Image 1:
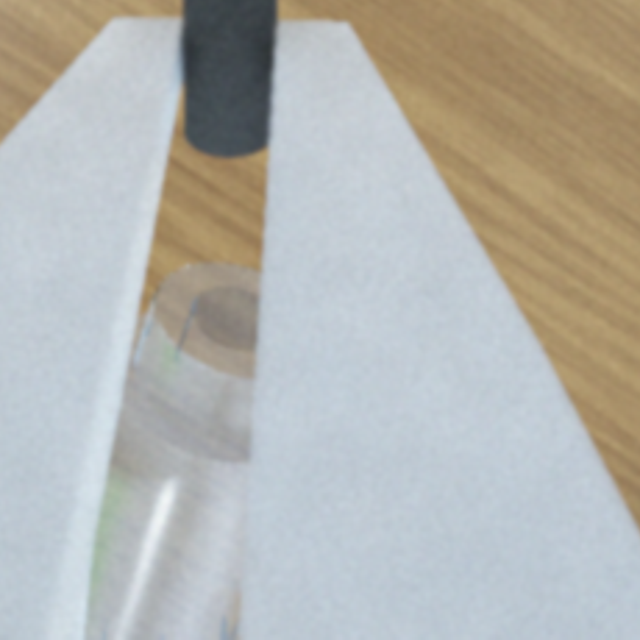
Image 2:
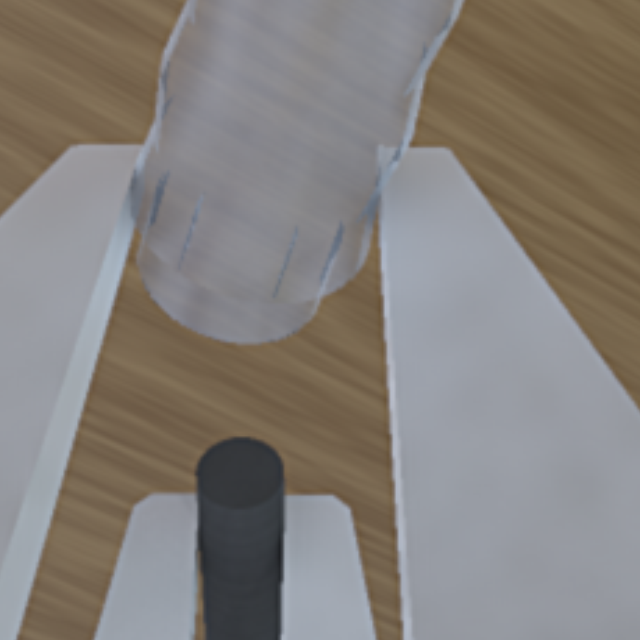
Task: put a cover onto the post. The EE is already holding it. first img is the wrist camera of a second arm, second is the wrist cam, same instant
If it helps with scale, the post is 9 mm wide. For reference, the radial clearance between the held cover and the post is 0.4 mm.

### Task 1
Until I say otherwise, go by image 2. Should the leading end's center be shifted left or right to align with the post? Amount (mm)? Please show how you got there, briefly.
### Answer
Leading end at [229, 273], post at [239, 472]
Gap along the axis ≈ 24.6 mm
Pushed straight on, it lands at [236, 450]
Its miss has a component of 2.6 px left
Scale that way ≈ 9.84 px/mm
Offset = 2.6 / 9.84 = 0.3 mm
So: Right, 0.3 mm
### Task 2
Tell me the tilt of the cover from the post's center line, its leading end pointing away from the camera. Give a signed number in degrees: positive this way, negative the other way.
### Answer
1
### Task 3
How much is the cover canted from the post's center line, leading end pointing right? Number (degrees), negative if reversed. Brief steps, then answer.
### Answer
Leading end at [229, 273]
30 mm back along its center line: [309, 26]
If it were straight, that would be at [219, 15]
The difference has a component of 89.7 px right
At about 11.63 px/mm, that's 89.7 / 11.63 = 7.7 mm
Its rear end leans asin(7.7 / 30) = 15° that way, so its leading end points left
So: -15
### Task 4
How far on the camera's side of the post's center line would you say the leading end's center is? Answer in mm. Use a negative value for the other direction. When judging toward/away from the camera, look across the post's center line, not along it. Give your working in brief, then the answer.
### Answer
Image 2: leading end at [229, 273], post at [239, 472]
Image 1: leading end at [236, 318], post at [230, 131]
Let g be the gap along the axis, d the offset away from image 2's camera, and s the offset to the right in image 2
s ≈ -0.3 mm
In image 2 it looks 17.9 mm out along the axis: 0.64 g + 0.77 d = 17.9
In image 1 it looks 19.0 mm out along the axis: 0.84 g - 0.55 d - 0.07 s = 19.0
Solving: g = 24.5 mm, d = 2.9 mm
So: -2.9
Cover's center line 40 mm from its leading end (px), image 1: [145, 593]
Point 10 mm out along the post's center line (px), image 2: [237, 403]
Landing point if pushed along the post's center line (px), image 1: [236, 115]
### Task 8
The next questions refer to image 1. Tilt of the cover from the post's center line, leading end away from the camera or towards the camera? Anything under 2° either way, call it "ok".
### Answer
ok
